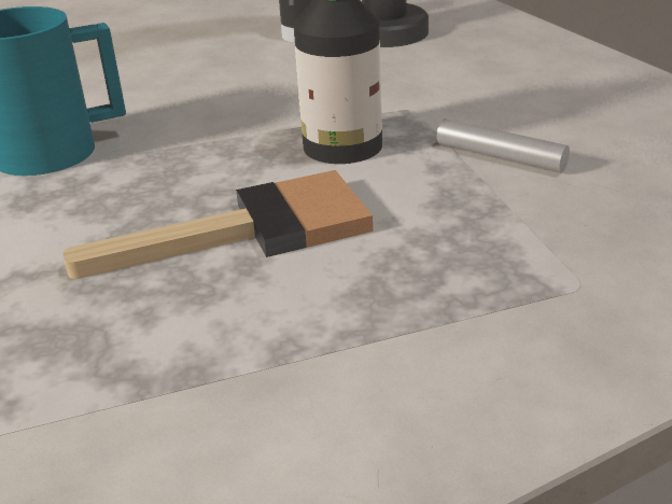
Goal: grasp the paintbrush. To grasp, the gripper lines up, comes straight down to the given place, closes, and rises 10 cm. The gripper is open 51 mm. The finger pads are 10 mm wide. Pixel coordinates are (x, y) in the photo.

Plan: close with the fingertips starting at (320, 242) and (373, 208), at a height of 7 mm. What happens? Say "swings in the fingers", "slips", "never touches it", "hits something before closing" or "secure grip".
slips
